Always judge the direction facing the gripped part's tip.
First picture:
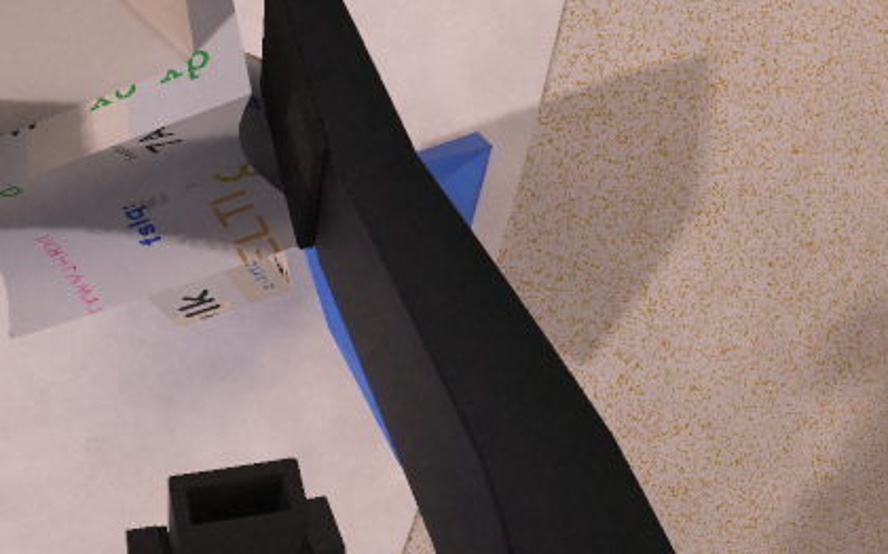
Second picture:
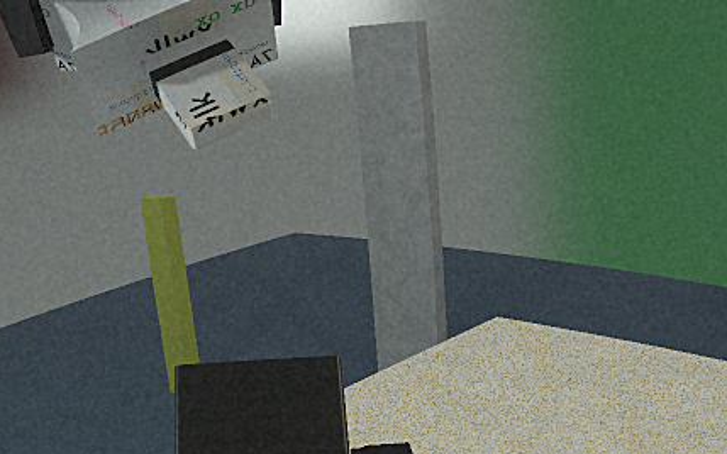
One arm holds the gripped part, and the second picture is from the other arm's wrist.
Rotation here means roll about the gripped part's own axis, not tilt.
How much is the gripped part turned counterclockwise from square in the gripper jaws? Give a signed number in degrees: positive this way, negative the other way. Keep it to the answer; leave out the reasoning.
1.4
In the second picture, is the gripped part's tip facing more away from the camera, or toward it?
Toward
